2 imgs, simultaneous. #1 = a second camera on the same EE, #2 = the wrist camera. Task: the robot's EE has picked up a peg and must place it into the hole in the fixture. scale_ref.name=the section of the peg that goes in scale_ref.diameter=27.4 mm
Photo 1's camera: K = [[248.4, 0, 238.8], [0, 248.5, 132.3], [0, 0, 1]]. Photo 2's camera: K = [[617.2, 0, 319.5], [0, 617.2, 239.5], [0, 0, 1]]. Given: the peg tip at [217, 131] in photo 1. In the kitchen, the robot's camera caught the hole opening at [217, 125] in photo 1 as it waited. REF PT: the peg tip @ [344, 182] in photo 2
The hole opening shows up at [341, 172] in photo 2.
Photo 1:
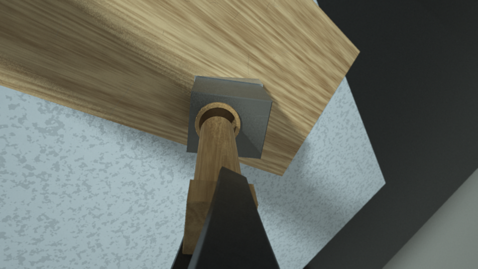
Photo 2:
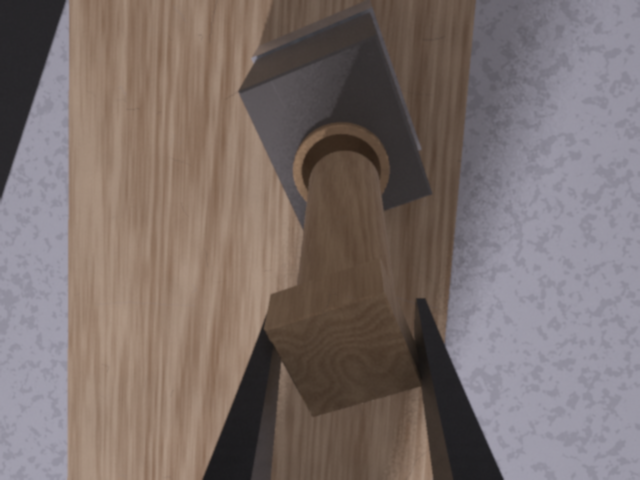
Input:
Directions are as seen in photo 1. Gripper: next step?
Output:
It's lined up and straight, so push it straight in.
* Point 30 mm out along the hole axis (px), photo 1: [218, 140]
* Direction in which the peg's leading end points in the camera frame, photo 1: [-0.09, -0.40, 0.91]
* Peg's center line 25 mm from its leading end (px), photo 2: [344, 209]
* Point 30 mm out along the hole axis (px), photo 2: [341, 202]
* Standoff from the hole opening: 10.2 mm
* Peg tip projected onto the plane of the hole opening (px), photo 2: [344, 172]
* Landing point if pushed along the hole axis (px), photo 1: [217, 126]
